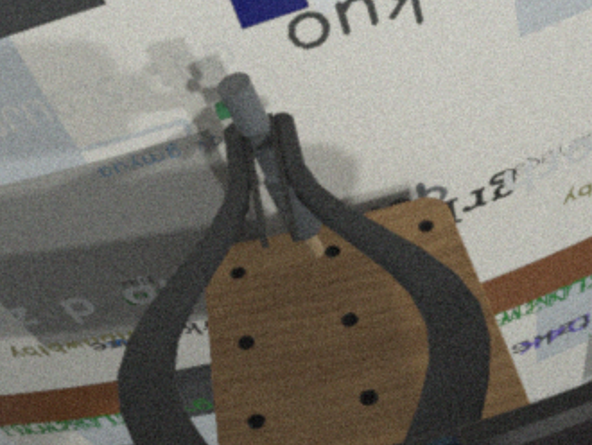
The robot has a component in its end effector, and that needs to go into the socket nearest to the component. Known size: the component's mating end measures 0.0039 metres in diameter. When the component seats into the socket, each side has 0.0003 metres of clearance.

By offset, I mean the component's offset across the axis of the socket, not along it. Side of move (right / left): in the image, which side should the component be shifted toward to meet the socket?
Right
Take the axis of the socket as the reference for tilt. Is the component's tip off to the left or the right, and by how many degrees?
The right, 7°
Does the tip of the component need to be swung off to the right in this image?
No.
